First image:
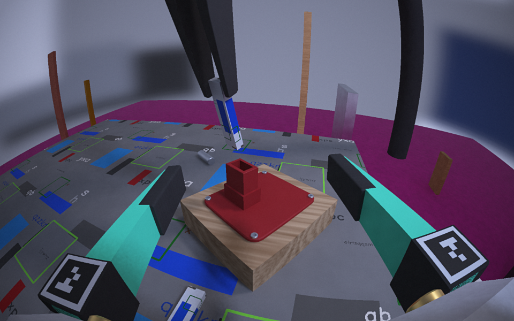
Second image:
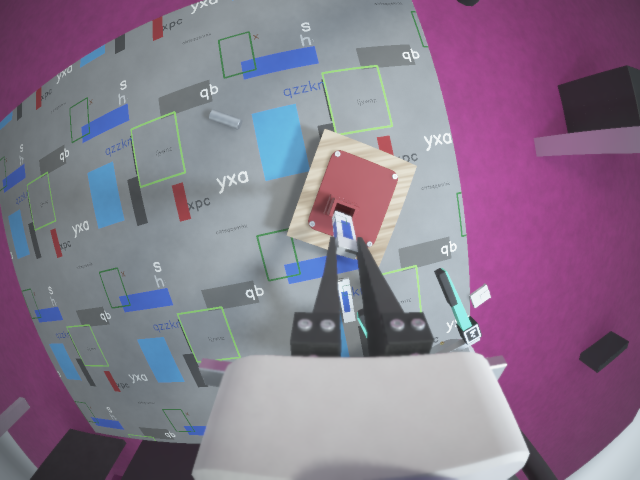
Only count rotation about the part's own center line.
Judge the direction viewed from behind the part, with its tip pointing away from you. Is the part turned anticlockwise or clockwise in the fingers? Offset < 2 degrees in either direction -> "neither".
Clockwise
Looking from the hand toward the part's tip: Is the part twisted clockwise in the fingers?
Yes
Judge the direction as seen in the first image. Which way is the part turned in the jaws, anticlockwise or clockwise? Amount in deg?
Clockwise, 19 degrees
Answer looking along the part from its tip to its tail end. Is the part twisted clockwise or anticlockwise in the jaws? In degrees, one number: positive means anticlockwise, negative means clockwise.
19
